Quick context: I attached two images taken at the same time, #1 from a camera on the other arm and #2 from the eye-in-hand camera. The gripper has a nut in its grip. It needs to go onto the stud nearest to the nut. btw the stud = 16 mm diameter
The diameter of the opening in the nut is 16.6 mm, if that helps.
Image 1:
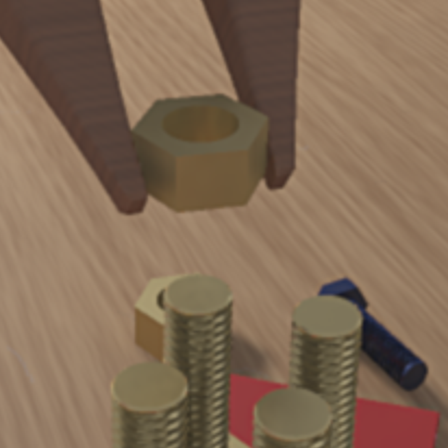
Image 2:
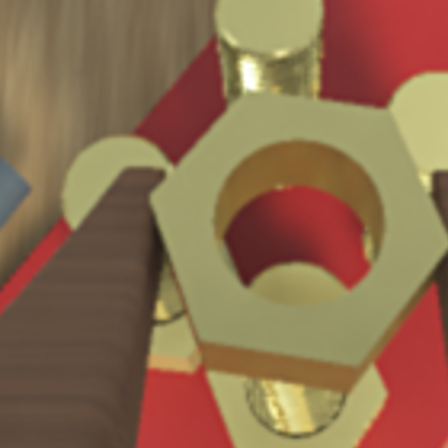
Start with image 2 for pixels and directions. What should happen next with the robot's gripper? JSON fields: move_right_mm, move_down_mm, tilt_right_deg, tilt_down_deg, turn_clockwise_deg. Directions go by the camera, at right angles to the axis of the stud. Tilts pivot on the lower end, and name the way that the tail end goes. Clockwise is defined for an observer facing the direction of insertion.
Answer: {"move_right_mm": 0.0, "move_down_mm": 0.2, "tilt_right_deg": -1, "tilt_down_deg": 2, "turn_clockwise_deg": 0}

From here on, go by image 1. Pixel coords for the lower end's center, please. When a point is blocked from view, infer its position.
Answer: (200, 178)

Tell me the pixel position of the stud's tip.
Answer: (198, 292)

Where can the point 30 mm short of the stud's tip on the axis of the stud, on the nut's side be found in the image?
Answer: (199, 175)

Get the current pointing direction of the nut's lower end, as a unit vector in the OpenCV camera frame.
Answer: [-0.03, 0.91, 0.40]

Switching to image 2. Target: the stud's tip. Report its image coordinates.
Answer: (296, 320)

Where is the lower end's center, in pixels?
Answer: (296, 260)

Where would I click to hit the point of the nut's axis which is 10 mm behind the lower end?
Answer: (298, 231)

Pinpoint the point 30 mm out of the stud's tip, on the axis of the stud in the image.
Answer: (296, 260)

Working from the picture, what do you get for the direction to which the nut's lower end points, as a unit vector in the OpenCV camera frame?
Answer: [-0.02, 0.48, 0.88]

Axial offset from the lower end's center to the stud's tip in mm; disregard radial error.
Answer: 29 mm

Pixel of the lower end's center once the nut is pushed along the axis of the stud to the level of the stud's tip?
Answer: (296, 318)

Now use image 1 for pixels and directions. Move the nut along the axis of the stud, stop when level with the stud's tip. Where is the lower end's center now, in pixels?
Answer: (198, 293)
